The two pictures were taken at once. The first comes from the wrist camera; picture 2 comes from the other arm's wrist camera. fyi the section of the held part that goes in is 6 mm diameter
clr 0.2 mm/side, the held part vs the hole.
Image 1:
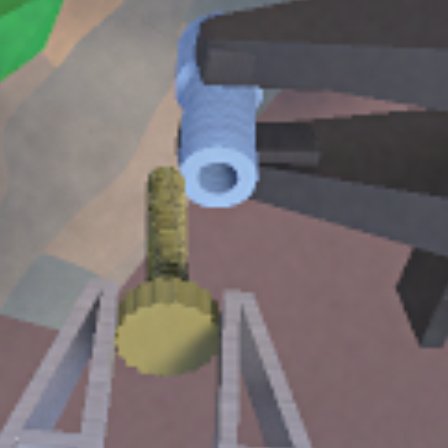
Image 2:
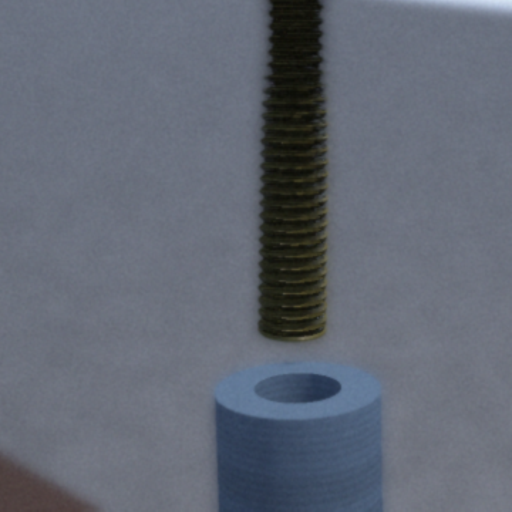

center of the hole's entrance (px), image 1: (217, 178)
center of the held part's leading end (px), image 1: (165, 180)
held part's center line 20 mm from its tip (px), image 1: (167, 267)
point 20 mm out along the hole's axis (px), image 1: (216, 267)
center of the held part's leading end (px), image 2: (292, 332)
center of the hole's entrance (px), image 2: (297, 387)
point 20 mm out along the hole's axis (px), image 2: (291, 112)
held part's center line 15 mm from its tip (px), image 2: (294, 149)
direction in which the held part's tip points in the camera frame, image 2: [-0.01, 0.99, 0.16]
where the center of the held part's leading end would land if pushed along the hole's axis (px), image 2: (292, 353)
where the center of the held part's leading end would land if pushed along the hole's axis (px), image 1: (166, 172)

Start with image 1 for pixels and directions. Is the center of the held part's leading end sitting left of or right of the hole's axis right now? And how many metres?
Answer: 0.008 m left

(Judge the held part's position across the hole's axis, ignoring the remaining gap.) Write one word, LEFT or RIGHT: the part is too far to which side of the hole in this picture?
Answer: LEFT

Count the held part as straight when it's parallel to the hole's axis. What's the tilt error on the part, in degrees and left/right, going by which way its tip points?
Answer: 3° left

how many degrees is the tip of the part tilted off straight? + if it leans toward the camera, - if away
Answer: -2°

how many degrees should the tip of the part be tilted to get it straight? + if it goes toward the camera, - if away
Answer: +2°

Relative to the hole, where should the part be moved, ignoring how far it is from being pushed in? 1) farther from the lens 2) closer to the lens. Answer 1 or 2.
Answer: 1

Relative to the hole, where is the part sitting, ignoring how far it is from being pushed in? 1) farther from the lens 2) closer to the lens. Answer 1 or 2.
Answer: 2
